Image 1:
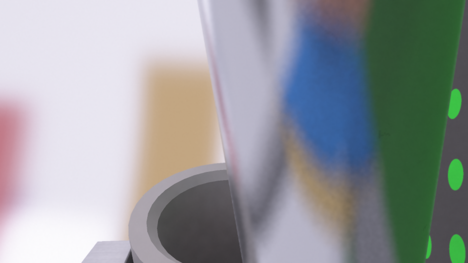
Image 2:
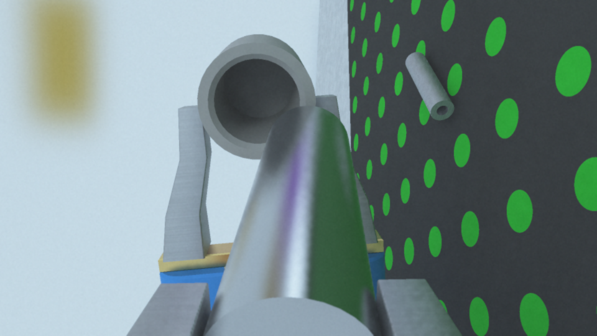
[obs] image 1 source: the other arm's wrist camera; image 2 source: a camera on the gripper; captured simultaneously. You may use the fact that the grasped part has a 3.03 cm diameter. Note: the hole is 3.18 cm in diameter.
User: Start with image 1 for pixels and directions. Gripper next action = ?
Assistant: Tilt the grasped part's rear end 6 degrees to the right and 3 degrees away from the viewer, pivoting on its leading end. Shift the grasped part 19.4 mm to the left and 14.0 mm away from the viewer. Then push it straight in.
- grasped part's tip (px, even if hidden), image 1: [327, 246]
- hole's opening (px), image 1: [228, 210]
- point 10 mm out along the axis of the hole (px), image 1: [227, 172]
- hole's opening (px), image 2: [257, 103]
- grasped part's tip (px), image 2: [308, 145]
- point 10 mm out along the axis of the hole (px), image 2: [256, 109]
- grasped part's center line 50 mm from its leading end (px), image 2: [303, 208]
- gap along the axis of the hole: 4.0 mm
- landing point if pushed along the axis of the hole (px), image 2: [307, 142]

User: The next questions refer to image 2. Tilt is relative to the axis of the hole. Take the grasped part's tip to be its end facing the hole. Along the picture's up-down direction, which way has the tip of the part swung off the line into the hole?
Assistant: Upward

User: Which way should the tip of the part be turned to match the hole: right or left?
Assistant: Left
